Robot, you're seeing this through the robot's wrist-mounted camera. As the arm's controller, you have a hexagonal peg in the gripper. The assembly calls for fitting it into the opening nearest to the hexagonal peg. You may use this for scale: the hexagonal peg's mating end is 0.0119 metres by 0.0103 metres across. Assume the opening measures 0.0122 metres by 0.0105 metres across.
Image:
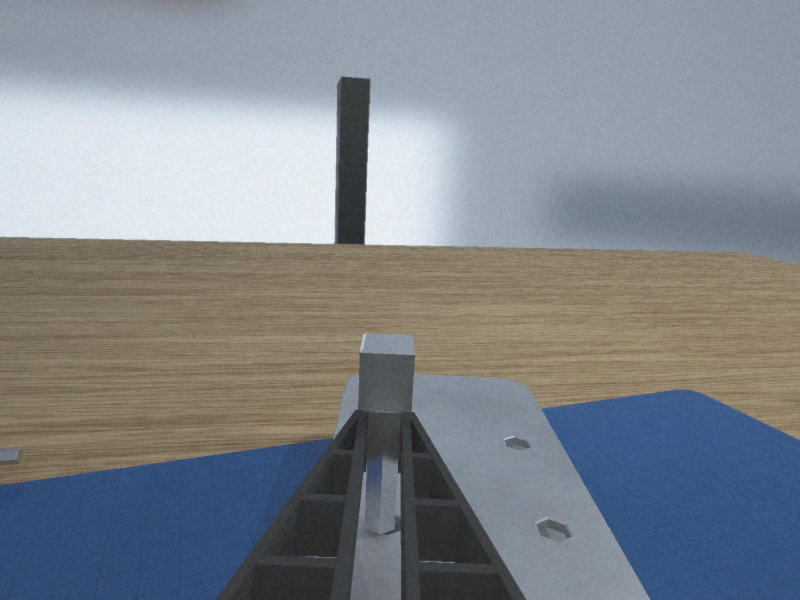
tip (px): (379, 524)
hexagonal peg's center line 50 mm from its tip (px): (385, 392)
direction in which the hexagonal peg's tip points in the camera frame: [-0.05, 0.96, 0.26]
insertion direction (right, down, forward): [-0.05, 0.97, 0.26]
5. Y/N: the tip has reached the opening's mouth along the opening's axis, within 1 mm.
yes
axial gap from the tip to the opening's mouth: 0 mm
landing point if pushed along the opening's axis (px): (379, 524)
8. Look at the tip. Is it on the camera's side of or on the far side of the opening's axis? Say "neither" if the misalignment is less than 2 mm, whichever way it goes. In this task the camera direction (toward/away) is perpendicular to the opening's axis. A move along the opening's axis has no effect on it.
neither
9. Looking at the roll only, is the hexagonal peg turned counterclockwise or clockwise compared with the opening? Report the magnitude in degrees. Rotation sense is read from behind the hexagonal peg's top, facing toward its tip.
0.0°
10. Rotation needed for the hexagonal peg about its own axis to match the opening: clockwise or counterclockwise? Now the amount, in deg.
0.0°
